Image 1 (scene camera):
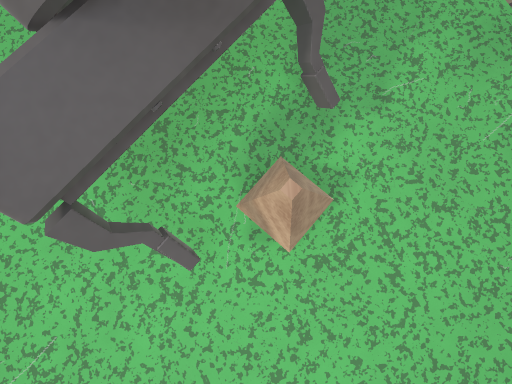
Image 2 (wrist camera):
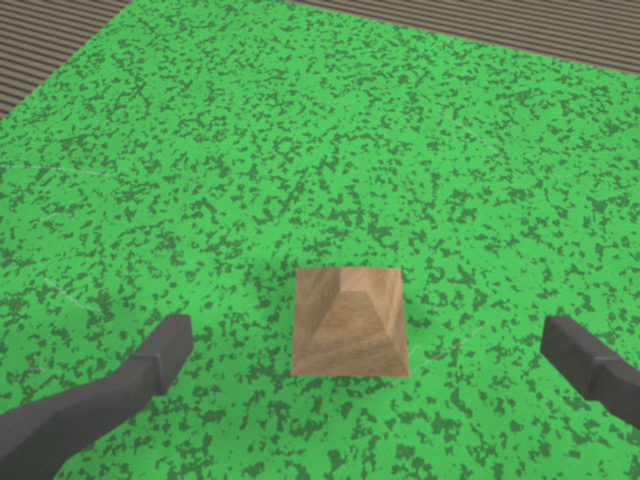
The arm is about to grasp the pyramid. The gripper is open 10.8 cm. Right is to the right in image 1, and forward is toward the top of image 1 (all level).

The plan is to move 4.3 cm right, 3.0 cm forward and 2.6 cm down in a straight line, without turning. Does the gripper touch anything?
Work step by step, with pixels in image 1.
Path of the gripper's tip: [263, 177] to [328, 142]
Height above the table: 3.4 cm to 0.9 cm
After 4.6 cm, a finger hits the pyramid at [255, 210].
Answer: Yes.
